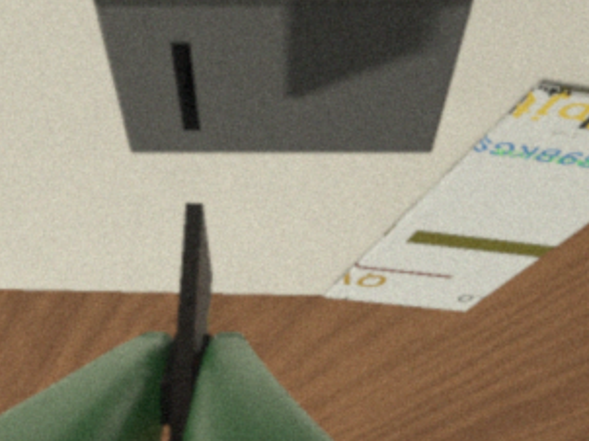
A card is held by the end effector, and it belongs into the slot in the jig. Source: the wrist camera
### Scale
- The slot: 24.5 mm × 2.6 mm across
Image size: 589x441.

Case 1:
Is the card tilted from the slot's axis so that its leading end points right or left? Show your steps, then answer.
Leading end at [200, 240]
20 mm back along its center line: [189, 395]
If it were straight, that would be at [195, 395]
The difference has a component of 5.9 px left
At about 8.38 px/mm, that's 5.9 / 8.38 = 0.7 mm
Its rear end leans asin(0.7 / 20) = 2° that way, so its leading end points right
Final answer: right
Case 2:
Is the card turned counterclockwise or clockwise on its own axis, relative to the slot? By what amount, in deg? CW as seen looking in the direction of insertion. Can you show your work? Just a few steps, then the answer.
Across its leading end, its midline runs from [191, 239] to [208, 240]
Matched to the slot, that would run from [191, 239] to [208, 240]
So it's rolled about 0°
Final answer: 0°
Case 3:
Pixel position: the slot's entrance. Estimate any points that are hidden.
[186, 89]
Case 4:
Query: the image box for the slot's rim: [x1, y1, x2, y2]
[169, 42, 200, 130]
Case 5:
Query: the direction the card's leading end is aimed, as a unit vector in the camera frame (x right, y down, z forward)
[0.04, -0.90, 0.43]
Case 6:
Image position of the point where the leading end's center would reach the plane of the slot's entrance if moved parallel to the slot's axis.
[204, 86]
